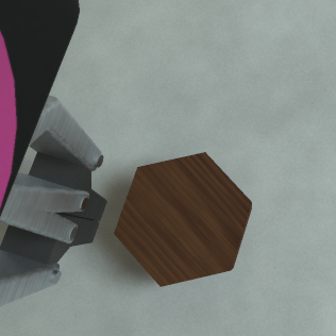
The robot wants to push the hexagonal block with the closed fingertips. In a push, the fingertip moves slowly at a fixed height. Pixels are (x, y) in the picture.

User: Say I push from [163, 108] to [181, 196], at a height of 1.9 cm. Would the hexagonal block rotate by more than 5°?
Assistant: No
